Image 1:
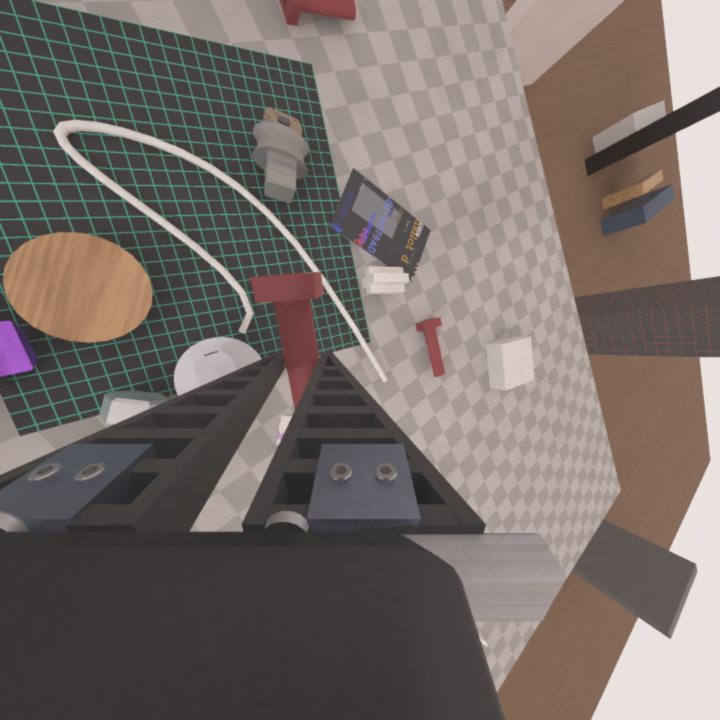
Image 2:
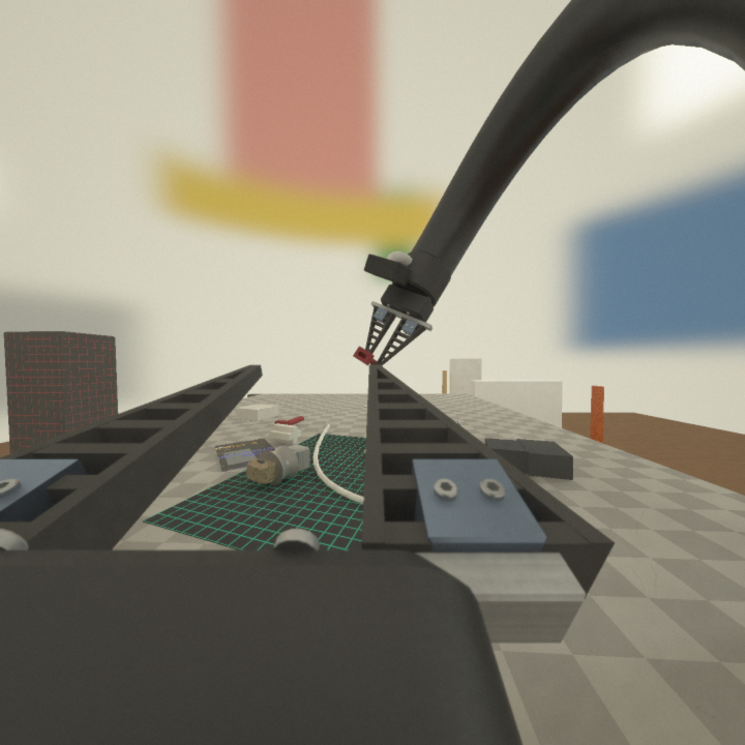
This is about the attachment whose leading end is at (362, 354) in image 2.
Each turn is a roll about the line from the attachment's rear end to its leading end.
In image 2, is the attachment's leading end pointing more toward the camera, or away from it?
toward
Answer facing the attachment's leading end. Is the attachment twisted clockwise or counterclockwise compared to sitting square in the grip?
clockwise
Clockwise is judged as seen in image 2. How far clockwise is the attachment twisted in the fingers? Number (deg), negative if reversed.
4
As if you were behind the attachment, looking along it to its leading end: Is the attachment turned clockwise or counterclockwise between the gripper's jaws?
counterclockwise
